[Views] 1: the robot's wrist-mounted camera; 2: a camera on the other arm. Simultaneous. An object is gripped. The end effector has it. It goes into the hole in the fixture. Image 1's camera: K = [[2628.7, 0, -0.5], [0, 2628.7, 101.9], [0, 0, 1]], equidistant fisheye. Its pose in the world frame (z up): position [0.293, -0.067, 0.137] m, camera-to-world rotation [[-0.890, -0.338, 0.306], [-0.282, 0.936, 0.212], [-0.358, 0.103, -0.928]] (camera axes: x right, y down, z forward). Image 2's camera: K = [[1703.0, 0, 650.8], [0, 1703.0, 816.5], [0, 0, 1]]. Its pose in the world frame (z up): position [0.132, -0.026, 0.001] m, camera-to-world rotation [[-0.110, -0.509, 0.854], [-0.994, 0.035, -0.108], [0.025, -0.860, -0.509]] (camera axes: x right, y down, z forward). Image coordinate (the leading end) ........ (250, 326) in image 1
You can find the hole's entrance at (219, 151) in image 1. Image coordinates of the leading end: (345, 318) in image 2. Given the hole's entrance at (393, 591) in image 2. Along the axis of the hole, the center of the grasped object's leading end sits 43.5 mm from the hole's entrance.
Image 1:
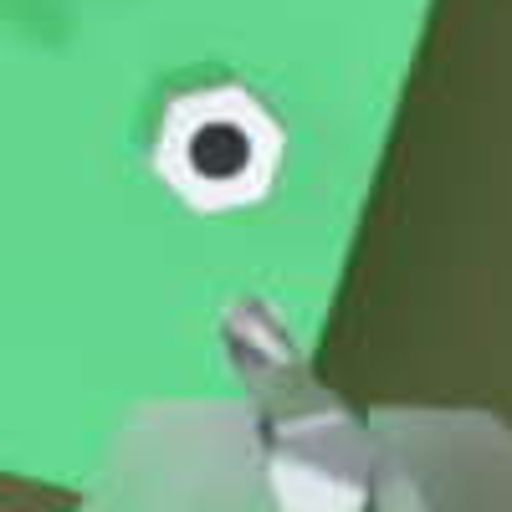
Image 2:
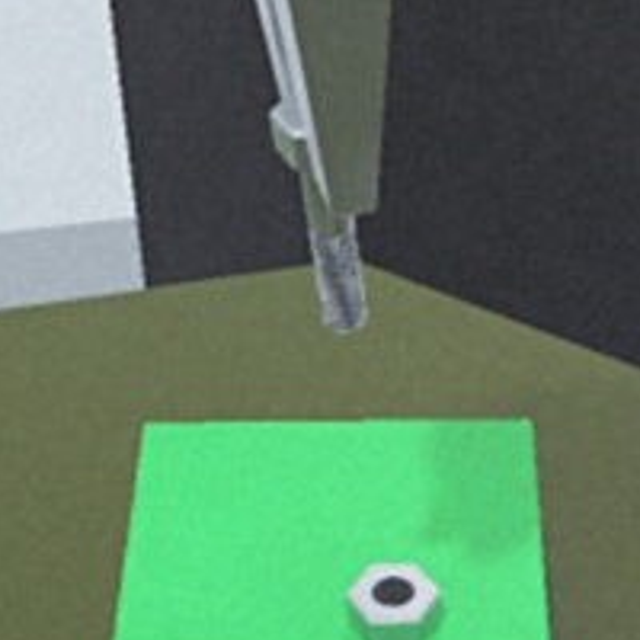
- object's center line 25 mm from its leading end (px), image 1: (313, 460)
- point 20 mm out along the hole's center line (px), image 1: (233, 206)
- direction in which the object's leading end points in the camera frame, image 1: [-0.08, -0.28, 0.96]
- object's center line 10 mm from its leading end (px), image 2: (334, 247)
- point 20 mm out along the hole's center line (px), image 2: (384, 475)
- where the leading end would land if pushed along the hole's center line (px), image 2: (370, 596)
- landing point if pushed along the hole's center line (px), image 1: (217, 184)
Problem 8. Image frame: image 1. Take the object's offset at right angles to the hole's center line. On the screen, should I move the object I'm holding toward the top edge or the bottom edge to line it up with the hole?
top
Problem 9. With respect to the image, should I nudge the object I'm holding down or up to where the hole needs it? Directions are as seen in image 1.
up
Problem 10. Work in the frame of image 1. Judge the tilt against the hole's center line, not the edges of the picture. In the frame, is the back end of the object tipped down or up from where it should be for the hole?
down
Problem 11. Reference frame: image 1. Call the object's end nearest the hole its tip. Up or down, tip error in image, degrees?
Up 4°
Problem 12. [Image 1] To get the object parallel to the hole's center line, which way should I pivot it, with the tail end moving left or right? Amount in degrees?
left, 6 deg
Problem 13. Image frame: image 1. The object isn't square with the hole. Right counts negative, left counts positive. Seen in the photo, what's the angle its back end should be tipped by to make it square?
6°
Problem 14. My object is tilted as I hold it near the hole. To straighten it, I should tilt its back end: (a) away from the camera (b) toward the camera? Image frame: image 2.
a
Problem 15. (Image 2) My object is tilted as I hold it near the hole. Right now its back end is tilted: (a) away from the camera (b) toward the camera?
b
